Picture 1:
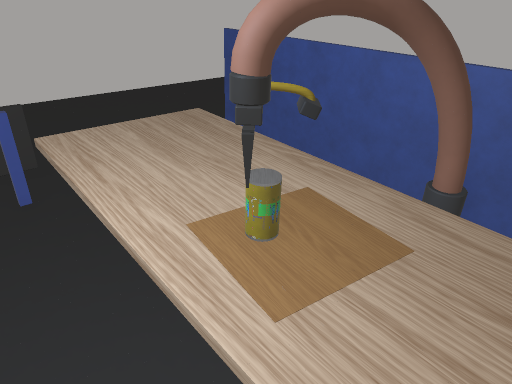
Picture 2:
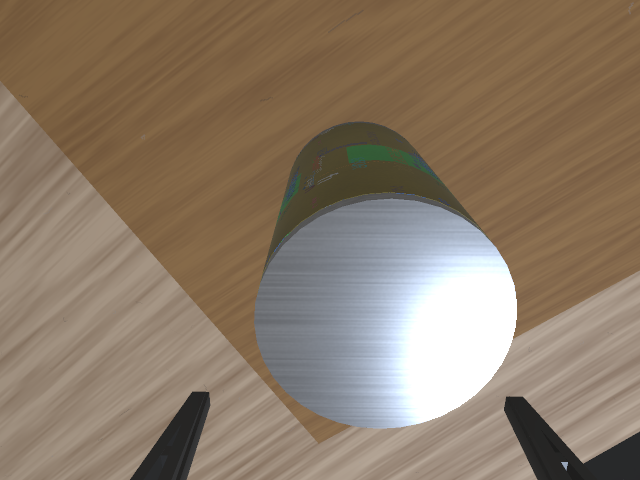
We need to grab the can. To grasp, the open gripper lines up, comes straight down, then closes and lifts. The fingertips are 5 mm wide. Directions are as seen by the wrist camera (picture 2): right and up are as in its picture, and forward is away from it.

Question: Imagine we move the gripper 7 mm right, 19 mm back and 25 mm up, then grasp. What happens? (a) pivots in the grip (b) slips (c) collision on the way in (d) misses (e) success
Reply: d

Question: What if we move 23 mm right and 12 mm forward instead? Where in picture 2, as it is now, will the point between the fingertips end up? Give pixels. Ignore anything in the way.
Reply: [430, 388]

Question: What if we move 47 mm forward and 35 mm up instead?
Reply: [347, 266]

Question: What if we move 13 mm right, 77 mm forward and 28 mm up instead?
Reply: [374, 280]

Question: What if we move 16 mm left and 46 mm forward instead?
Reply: [305, 361]
